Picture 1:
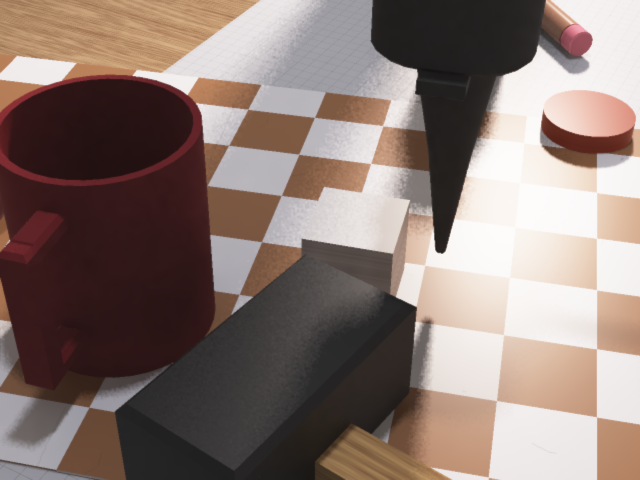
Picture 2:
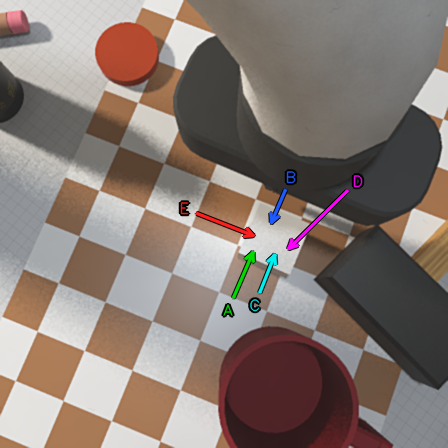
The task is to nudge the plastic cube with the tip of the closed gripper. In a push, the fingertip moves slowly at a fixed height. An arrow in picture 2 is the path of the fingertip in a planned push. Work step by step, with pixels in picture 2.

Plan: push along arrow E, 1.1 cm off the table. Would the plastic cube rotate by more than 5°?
Center of mass: [272, 241]
Path: [197, 213] to [253, 235]
The line of the push goes through the center of mass.
That leaves almost no lever to turn it.
Answer: No.
